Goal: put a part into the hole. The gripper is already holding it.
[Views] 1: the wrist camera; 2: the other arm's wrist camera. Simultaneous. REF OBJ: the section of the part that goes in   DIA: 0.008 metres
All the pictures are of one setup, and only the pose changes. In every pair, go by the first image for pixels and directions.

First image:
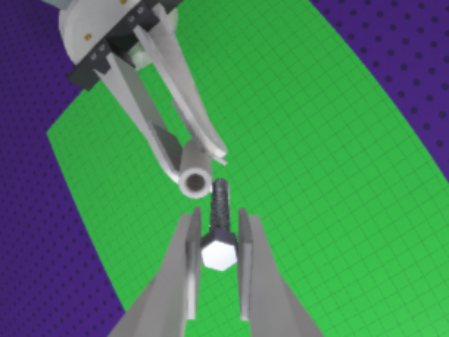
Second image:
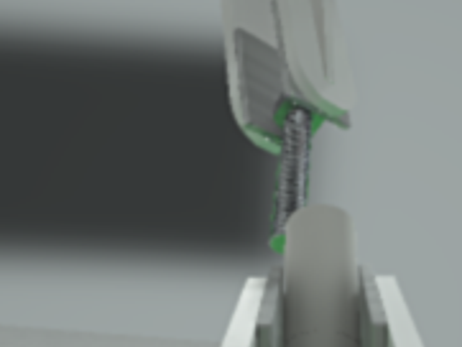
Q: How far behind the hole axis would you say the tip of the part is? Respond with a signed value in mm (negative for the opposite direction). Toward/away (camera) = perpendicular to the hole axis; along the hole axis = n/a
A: 0.6

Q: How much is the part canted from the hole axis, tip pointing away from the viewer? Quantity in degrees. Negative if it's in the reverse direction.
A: -2.0
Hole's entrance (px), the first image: (195, 183)
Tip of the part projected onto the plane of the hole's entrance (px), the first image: (220, 184)

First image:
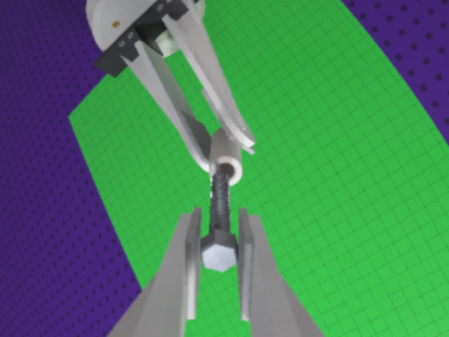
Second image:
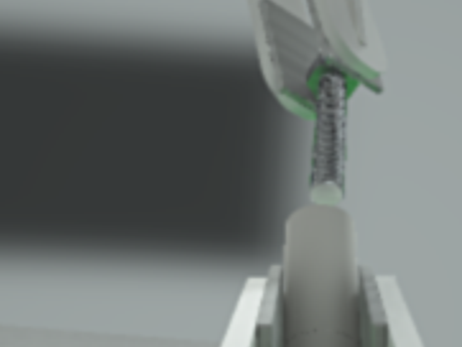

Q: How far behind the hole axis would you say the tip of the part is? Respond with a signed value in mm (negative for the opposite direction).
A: -0.2

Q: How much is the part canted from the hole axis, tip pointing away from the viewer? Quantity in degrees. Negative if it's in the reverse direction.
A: -4.4
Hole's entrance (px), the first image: (225, 171)
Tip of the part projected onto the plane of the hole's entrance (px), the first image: (220, 171)

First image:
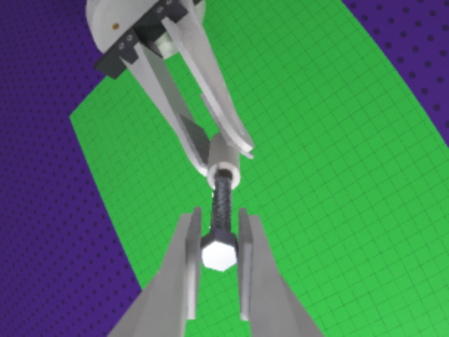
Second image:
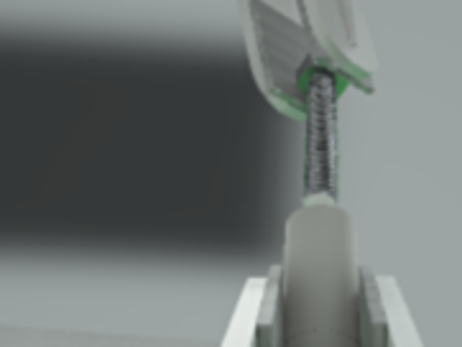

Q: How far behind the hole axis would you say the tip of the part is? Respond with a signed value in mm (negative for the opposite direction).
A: -0.1

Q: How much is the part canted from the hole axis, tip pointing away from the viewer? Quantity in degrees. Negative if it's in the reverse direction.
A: -0.7
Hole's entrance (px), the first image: (223, 177)
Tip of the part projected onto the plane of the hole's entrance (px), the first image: (223, 177)

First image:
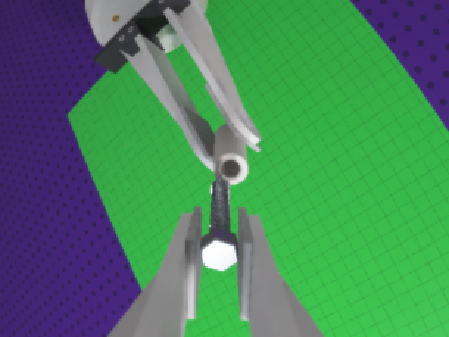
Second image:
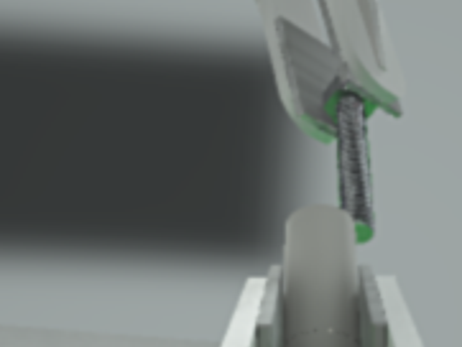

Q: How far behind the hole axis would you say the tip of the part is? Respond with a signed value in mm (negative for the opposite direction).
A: 7.6

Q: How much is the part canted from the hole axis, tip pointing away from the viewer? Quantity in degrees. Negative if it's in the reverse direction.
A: 0.0
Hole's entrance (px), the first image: (230, 169)
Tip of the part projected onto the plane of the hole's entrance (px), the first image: (220, 185)
